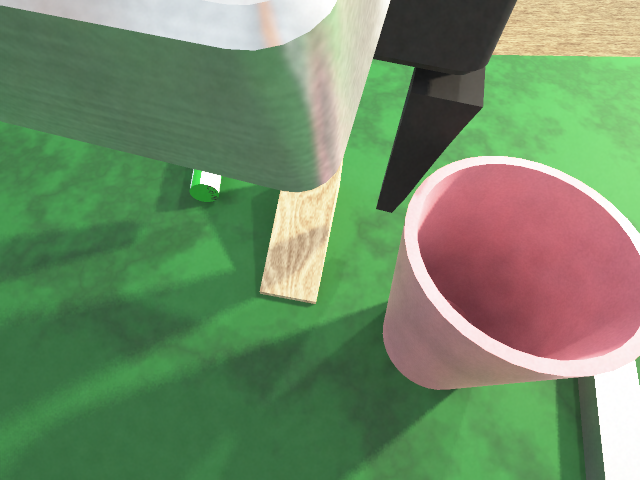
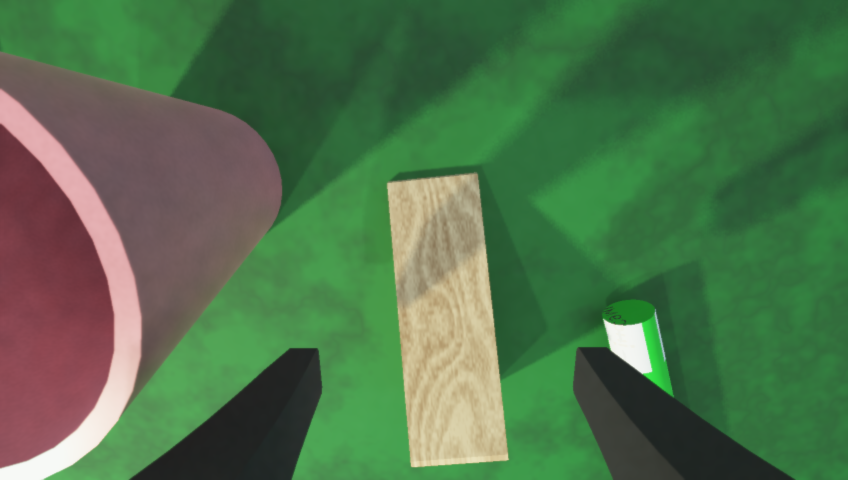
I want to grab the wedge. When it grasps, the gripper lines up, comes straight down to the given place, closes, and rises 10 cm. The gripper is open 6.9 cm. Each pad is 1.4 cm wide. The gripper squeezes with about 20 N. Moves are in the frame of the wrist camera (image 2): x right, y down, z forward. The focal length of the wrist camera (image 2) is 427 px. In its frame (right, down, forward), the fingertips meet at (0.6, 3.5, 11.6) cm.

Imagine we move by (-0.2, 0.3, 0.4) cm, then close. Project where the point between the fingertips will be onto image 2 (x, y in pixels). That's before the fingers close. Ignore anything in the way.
(440, 373)

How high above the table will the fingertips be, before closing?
3.2 cm

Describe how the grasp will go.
The fingers miss it, and close on air.
